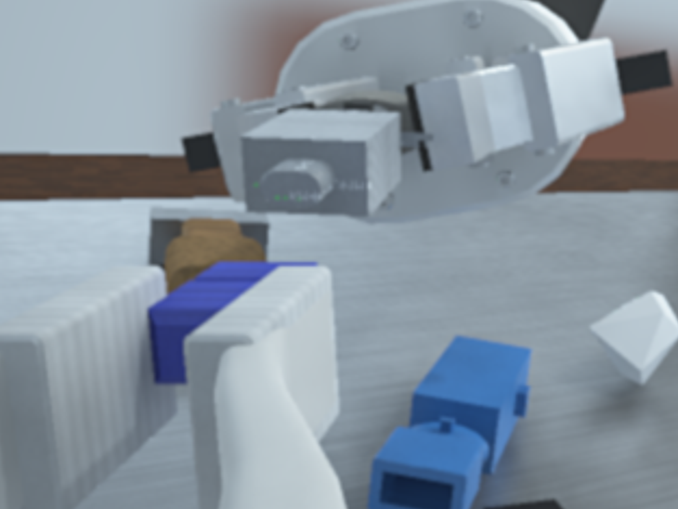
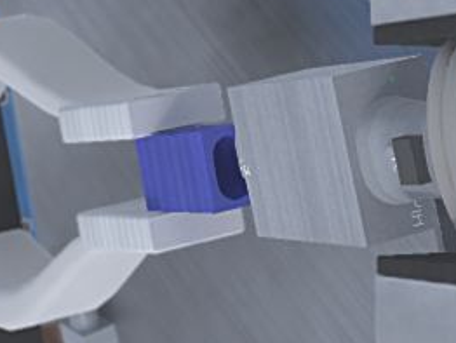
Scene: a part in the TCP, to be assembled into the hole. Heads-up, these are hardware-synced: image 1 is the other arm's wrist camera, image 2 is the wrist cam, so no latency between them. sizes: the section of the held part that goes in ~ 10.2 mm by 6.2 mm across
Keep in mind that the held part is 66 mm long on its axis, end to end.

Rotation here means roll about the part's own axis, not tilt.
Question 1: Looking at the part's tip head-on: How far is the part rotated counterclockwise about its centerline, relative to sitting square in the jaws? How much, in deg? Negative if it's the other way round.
-12
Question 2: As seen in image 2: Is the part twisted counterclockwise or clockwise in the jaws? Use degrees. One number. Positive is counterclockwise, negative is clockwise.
12
